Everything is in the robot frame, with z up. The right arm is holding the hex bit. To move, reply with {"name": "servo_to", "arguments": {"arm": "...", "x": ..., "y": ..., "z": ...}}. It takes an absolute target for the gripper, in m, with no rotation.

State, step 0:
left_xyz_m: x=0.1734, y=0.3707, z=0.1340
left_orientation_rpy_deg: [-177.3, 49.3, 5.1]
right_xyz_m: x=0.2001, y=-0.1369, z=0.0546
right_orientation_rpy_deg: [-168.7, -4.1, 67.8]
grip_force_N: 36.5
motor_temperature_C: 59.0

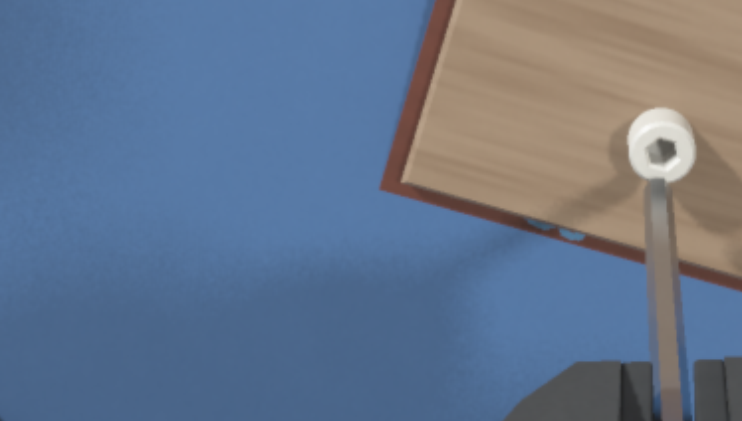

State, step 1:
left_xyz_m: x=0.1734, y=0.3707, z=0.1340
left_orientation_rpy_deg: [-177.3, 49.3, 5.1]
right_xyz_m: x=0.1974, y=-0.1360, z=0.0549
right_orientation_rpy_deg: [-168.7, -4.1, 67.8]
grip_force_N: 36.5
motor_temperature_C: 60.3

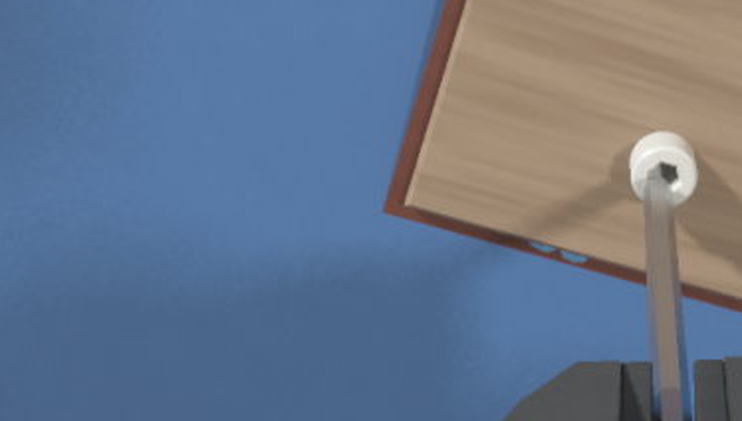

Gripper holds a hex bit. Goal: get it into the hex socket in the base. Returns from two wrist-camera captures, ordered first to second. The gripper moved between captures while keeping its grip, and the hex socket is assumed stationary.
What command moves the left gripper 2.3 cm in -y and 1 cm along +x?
{"name": "servo_to", "arguments": {"arm": "left", "x": 0.1834, "y": 0.3477, "z": 0.1340}}

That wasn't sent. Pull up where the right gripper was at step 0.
x=0.2001, y=-0.1369, z=0.0546
